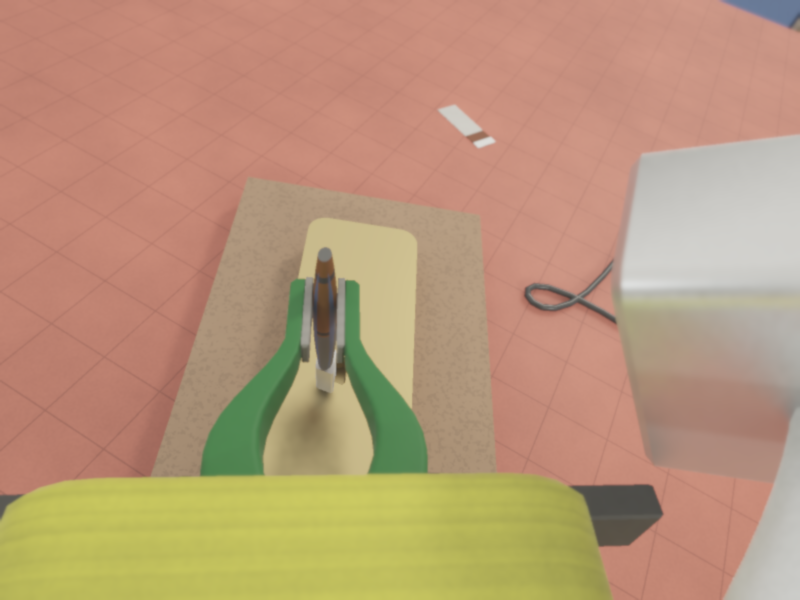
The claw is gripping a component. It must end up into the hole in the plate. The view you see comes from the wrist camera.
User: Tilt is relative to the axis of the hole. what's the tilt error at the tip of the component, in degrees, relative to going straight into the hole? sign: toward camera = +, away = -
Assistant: +5°
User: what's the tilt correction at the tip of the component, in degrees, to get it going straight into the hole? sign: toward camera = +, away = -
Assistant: -5°
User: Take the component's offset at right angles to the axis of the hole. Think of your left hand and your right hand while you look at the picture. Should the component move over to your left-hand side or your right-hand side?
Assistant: It should move over to the right-hand side.
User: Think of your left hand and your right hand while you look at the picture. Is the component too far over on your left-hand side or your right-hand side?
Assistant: It's too far over on the left-hand side.
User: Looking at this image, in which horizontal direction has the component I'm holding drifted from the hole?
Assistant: To the left.
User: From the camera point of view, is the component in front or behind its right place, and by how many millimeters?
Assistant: In front, 5 mm
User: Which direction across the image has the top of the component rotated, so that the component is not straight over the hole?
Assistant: Left
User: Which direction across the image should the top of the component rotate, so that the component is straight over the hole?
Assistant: Right
